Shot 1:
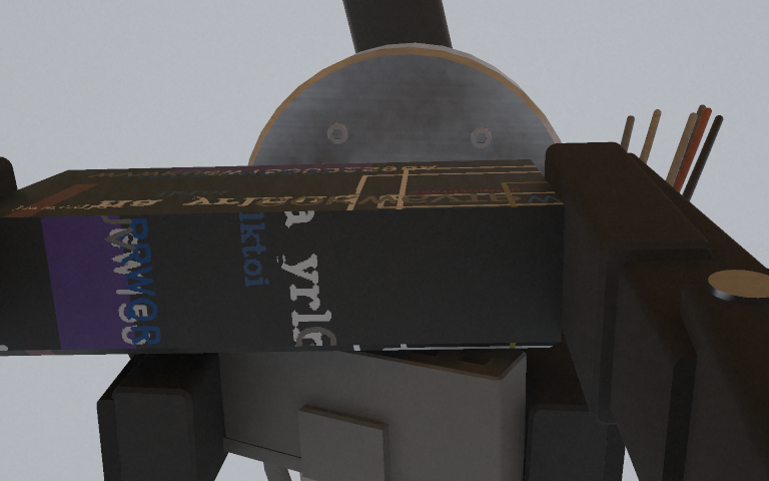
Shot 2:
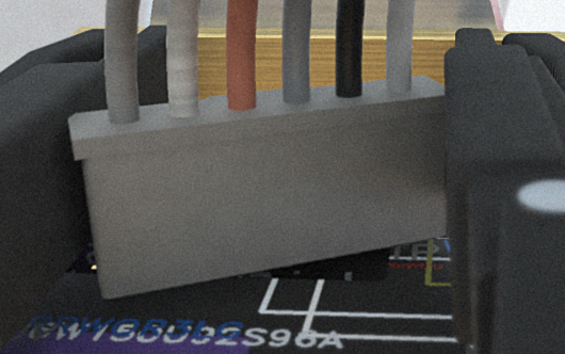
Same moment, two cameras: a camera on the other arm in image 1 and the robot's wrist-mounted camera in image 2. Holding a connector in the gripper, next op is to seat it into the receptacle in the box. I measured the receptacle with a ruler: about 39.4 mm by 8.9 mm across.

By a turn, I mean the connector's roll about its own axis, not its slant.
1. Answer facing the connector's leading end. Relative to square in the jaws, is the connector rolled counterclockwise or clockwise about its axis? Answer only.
clockwise

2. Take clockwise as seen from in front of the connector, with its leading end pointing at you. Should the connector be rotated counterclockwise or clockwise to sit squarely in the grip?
counterclockwise

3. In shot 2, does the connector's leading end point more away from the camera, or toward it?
away

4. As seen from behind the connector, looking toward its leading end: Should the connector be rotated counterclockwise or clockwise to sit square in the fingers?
clockwise
